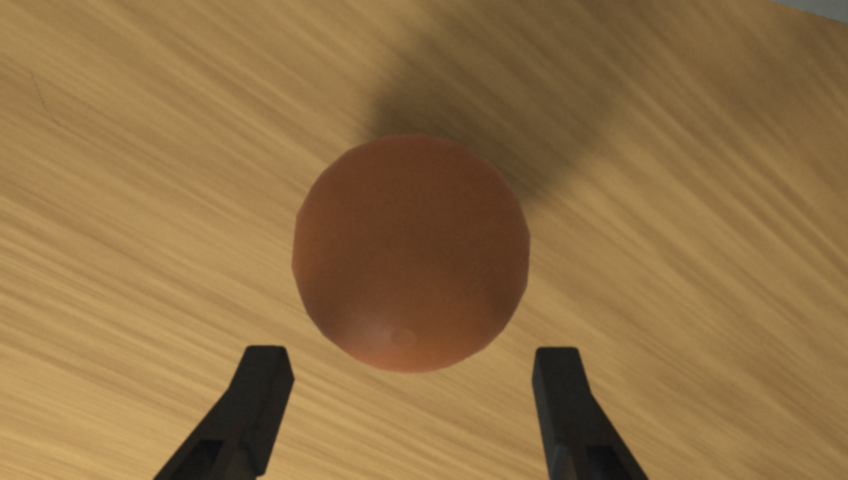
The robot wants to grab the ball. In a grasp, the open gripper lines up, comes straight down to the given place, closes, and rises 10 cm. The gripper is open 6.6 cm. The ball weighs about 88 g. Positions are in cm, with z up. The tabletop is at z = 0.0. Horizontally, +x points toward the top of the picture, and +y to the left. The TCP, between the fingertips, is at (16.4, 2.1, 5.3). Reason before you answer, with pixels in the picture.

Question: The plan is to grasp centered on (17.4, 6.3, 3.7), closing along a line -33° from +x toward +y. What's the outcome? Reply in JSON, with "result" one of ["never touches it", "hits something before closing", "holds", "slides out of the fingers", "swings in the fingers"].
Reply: Open fingertips: (231, 356) and (319, 211)
Their height above the table: 3.7 cm
Way in: a finger hits the ball at (334, 270).
Answer: {"result": "hits something before closing"}
